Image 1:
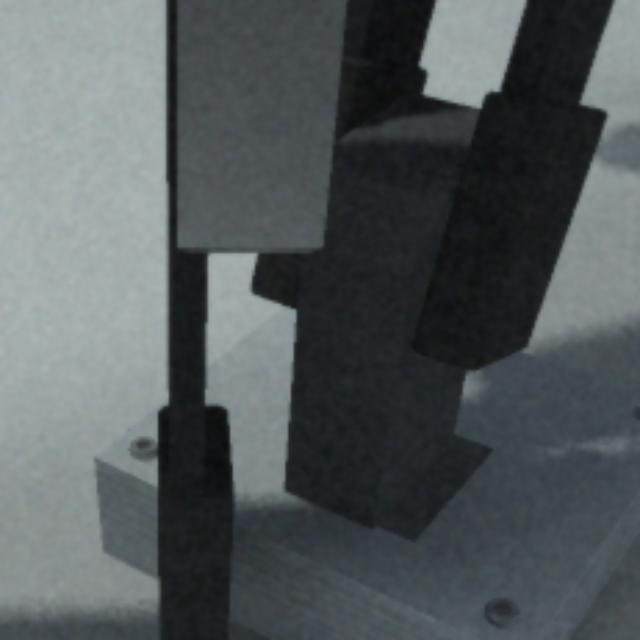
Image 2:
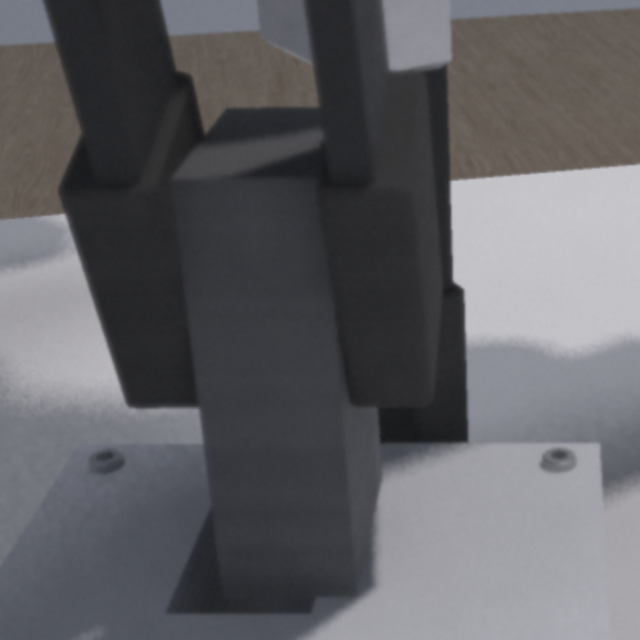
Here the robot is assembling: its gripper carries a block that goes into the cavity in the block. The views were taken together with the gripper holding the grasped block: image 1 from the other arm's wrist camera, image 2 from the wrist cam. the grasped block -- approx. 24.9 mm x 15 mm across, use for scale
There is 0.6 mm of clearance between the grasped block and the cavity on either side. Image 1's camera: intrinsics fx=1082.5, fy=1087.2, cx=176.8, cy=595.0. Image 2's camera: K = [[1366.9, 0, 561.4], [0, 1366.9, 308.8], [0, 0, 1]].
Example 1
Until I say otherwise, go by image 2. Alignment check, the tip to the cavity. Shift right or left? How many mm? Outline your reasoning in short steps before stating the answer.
Tip at [308, 535], cavity at [261, 546]
Gap along the axis ≈ 0.1 mm
Pushed straight in, it lands at [308, 536]
Its miss has a component of 47.5 px right
Scale that way ≈ 8.53 px/mm
Offset = 47.5 / 8.53 = 5.6 mm
So: 5.6 mm left
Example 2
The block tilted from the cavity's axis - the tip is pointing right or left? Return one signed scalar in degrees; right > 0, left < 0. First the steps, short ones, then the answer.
Tip at [308, 535]
30 mm back along its center line: [287, 309]
If it were straight, that would be at [287, 309]
The difference has a component of 0.0 px right
At about 9.13 px/mm, that's 0.0 / 9.13 = 0.0 mm
Its back end leans asin(0.0 / 30) = 0° that way
So: 0
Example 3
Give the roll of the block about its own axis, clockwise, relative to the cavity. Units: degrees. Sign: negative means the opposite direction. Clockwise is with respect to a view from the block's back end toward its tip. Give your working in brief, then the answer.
Across its tip, its midline runs from [245, 536] to [370, 535]
Matched to the cavity, that would run from [245, 536] to [370, 535]
So it's rolled about 0°
So: 0
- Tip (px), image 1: [369, 466]
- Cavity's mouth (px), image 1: [406, 473]
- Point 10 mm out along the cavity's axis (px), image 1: [416, 419]
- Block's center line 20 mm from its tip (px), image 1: [385, 353]
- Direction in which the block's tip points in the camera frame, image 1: [0.02, 0.70, 0.71]
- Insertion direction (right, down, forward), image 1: [0.02, 0.70, 0.71]
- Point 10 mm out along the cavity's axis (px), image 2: [253, 474]
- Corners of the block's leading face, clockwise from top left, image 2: [265, 481], [382, 481], [356, 597], [223, 598]
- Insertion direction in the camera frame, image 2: [0.00, 0.91, 0.41]
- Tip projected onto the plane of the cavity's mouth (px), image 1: [369, 467]
